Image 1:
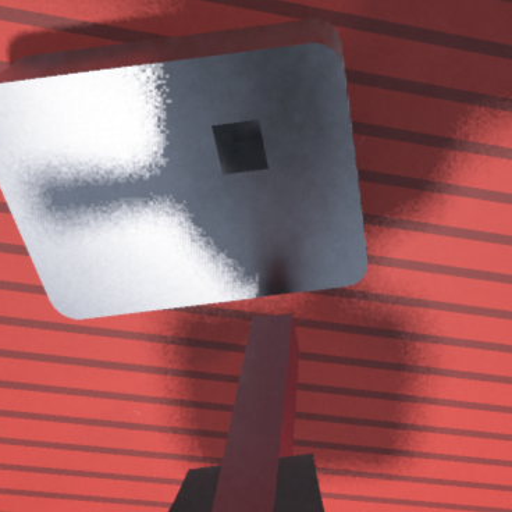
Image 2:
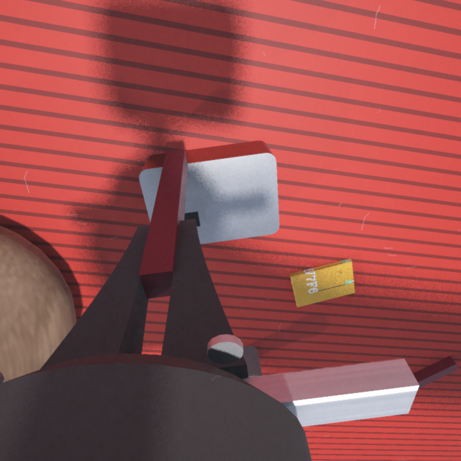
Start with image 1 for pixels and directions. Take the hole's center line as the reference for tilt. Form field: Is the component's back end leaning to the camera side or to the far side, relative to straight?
The back end leans 6° to the camera side.
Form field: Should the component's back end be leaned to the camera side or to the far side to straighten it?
The back end should be leaned 6° to the far side.
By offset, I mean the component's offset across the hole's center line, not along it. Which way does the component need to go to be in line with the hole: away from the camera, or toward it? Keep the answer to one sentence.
It needs to go toward the camera.
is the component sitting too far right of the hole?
yes
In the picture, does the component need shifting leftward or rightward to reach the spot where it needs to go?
It needs shifting leftward.
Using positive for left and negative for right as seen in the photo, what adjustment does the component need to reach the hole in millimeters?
+12.6 mm
